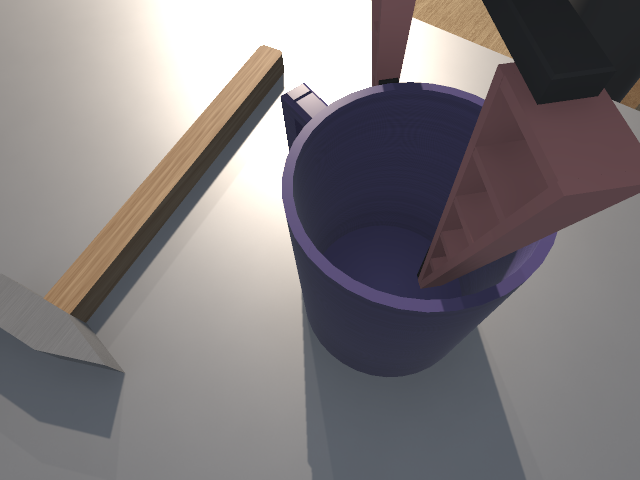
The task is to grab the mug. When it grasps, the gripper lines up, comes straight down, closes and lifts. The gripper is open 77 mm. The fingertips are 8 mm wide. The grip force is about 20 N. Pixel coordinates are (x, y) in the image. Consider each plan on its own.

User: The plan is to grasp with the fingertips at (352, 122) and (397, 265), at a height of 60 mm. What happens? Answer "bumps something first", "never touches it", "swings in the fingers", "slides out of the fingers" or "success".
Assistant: success

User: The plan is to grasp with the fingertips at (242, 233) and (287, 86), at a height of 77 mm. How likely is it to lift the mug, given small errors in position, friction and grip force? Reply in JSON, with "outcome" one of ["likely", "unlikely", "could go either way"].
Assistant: {"outcome": "unlikely"}

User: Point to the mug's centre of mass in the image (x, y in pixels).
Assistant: (385, 249)

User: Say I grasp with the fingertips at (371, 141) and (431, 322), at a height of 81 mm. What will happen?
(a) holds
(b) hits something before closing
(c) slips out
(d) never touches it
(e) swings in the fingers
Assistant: b

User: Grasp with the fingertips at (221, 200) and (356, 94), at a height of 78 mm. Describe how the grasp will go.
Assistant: It's held firmly, and lifts cleanly.

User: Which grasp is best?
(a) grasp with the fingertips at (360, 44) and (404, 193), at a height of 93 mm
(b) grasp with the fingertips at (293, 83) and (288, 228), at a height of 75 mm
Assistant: (a)
